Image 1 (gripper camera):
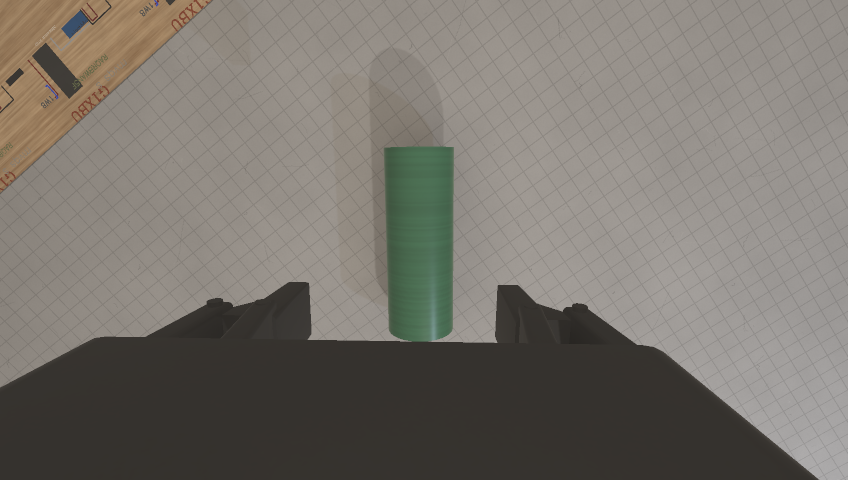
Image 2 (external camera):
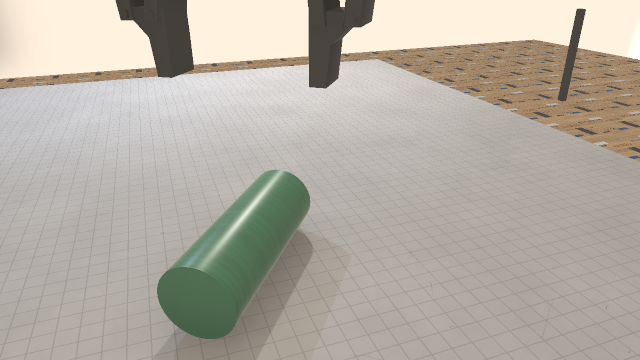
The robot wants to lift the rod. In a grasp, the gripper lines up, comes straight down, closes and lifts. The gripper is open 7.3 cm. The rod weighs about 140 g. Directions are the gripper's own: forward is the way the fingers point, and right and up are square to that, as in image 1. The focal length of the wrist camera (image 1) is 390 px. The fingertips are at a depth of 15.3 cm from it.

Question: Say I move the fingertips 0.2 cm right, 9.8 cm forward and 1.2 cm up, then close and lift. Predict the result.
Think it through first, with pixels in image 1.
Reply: Open fingertips: (358, 233) and (474, 234)
Their height above the table: 1.6 cm
Way in: clear.
The fingers overlap it by 2.6 cm from their tips.
Width at the pads: 4.1 cm
Once gripped, the pads press on it head-on.
Weight: about 140 g
Center of mass: (419, 241), 0.4 cm horizontally from the middle of where it's gripped
The pads can hold that.
Answer: It's held firmly, and lifts cleanly.

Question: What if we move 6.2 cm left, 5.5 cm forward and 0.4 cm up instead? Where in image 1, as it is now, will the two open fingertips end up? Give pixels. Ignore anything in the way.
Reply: (225, 261) and (361, 262)

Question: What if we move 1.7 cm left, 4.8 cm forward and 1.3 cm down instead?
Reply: (307, 297) and (446, 299)
